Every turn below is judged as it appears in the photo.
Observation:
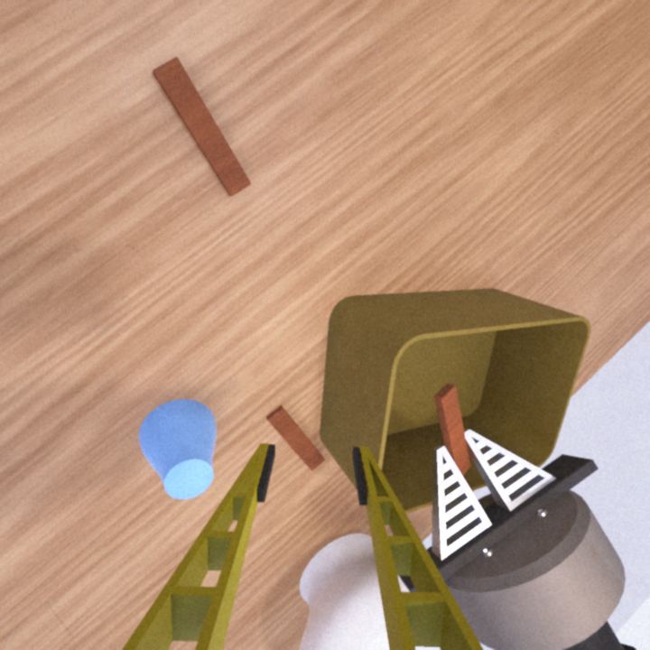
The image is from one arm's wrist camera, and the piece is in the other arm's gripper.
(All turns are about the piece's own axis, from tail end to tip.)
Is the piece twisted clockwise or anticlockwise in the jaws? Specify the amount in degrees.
17.2° anticlockwise
